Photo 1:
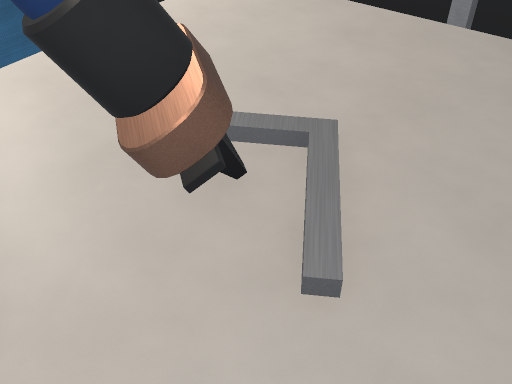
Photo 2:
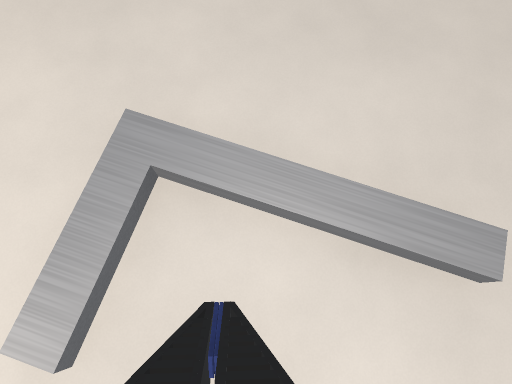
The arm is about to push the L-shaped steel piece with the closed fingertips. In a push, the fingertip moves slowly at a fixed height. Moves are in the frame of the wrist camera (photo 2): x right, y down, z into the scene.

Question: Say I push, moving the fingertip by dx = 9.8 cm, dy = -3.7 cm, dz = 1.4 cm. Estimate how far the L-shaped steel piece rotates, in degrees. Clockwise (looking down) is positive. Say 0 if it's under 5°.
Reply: -12

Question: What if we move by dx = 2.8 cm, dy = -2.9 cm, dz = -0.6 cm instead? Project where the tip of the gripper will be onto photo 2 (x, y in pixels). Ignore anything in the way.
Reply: [295, 234]
